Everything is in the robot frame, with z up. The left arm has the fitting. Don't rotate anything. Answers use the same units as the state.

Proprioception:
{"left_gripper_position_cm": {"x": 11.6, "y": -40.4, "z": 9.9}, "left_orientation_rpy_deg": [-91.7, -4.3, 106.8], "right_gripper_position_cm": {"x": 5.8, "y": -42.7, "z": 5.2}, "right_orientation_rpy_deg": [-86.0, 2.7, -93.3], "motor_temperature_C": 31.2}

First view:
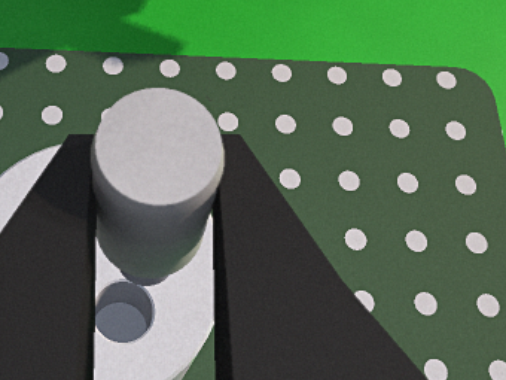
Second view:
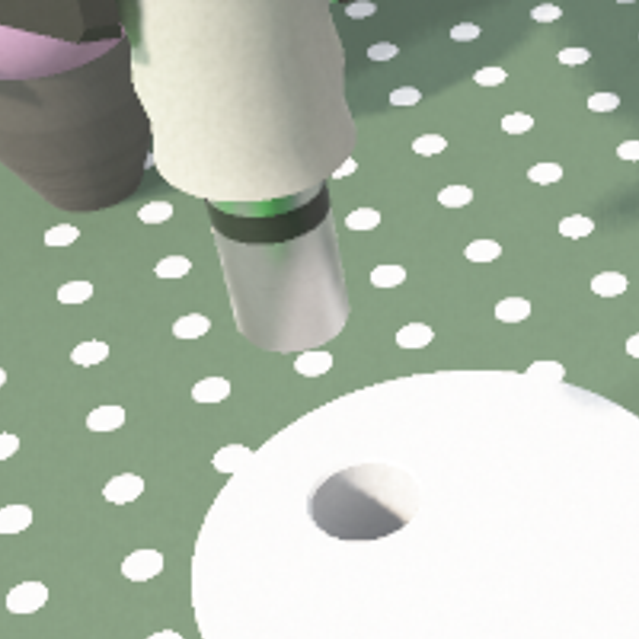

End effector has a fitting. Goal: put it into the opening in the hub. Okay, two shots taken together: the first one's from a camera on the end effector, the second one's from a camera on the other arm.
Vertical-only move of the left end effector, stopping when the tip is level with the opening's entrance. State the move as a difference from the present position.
{"x": 0.0, "y": 0.0, "z": -2.8}
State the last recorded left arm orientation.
[-91.7, -4.3, 106.8]
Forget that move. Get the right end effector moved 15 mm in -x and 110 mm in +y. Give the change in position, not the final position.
{"x": -1.5, "y": 11.0, "z": 0.0}
